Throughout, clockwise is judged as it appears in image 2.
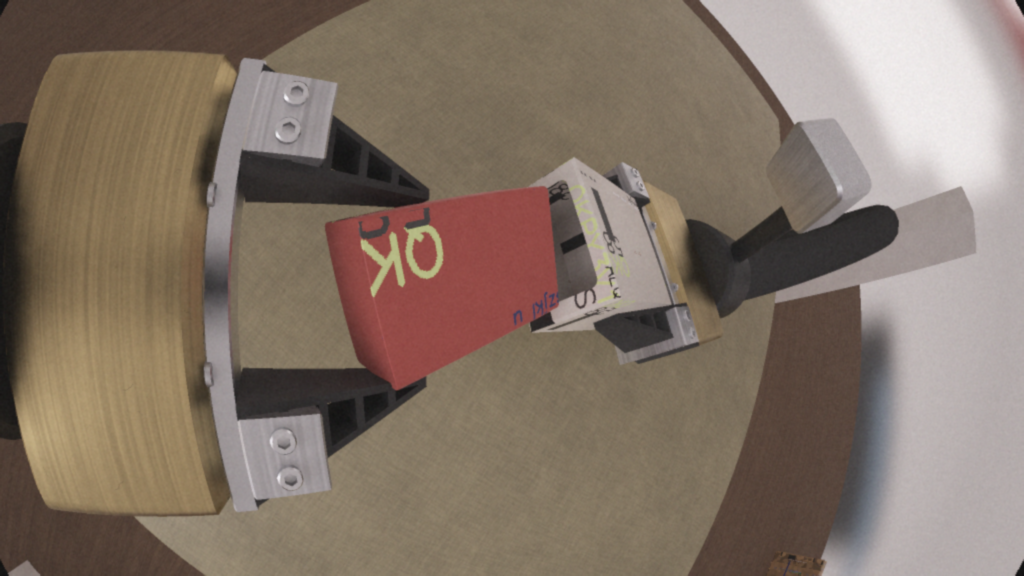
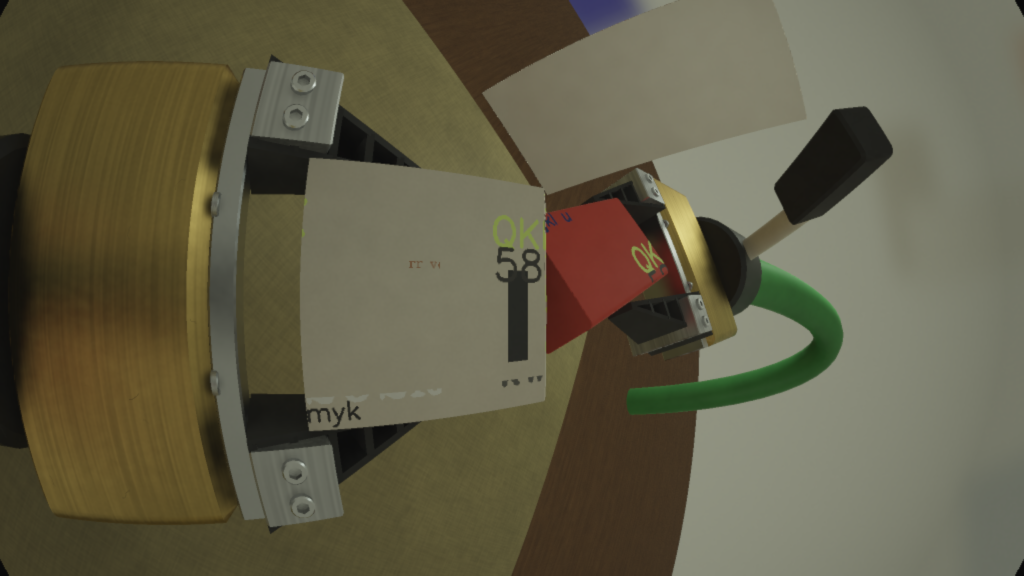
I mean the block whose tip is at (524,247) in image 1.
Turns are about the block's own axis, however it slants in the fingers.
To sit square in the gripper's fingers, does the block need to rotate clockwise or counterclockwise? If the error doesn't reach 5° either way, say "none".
clockwise
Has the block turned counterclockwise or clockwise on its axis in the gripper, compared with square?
counterclockwise
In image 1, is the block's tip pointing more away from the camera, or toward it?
away
